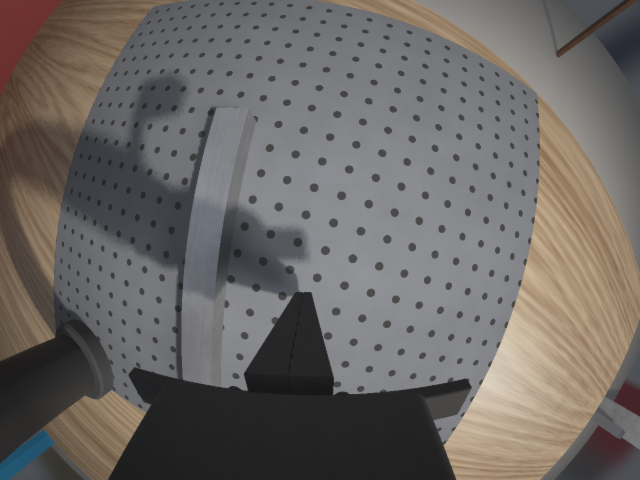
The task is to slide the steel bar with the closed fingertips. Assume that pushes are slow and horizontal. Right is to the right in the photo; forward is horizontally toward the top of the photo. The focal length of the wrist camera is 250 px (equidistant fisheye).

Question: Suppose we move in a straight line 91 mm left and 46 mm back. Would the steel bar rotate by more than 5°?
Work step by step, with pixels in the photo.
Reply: The push goes from (303, 300) to (184, 352).
In the photo, it goes mostly left.
The center of mass is at (205, 280).
The push's line passes below the center of mass.
Pushing left, below the center of mass, turns it clockwise.
Answer: Yes.

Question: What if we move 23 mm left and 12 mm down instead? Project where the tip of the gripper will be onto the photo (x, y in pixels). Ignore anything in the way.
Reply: (270, 295)
